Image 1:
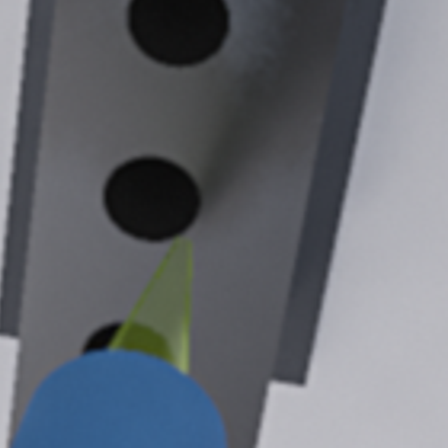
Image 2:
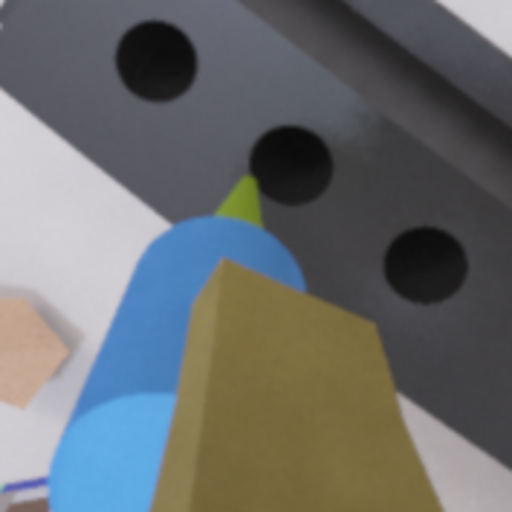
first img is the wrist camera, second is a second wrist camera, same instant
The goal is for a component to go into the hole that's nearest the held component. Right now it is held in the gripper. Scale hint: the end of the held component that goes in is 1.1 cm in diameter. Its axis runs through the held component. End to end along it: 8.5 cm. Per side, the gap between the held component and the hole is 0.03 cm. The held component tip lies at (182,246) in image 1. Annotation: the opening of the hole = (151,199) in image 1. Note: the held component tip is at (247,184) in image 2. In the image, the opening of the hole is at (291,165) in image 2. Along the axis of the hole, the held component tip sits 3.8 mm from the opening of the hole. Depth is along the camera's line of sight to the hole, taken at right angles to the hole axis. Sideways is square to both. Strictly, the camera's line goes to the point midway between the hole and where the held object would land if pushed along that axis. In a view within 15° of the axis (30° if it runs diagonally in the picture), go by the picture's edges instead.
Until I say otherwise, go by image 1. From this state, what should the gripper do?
Swing the component's rear end 3° to the right and 4° further from the camera, pivoting on its tip. Move the component 4.5 mm to the left and 3.0 mm nearer to the camera. Then push it straight in.
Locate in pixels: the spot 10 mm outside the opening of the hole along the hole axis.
(142,243)
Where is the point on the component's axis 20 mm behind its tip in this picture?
(157,330)
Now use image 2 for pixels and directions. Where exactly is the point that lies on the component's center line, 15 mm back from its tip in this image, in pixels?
(238,220)
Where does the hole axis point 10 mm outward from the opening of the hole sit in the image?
(279,188)
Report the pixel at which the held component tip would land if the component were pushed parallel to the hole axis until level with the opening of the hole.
(252,175)
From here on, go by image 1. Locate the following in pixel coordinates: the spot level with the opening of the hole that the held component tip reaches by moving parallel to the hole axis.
(185,229)
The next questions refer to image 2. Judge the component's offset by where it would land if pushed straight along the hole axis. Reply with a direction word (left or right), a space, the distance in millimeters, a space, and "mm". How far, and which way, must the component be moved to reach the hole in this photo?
right 3.9 mm
